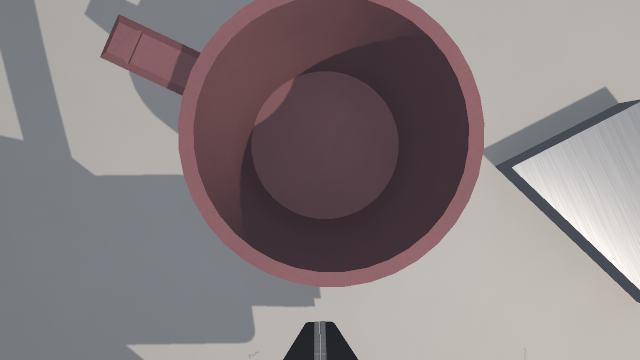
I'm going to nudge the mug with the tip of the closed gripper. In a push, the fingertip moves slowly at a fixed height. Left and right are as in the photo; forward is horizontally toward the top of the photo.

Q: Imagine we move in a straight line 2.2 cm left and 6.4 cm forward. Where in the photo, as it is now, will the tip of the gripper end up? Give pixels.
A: (263, 169)

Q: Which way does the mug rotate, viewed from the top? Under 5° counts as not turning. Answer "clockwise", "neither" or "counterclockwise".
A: clockwise

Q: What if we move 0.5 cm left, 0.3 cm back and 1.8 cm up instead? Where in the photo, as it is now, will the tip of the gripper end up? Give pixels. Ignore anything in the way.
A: (306, 354)
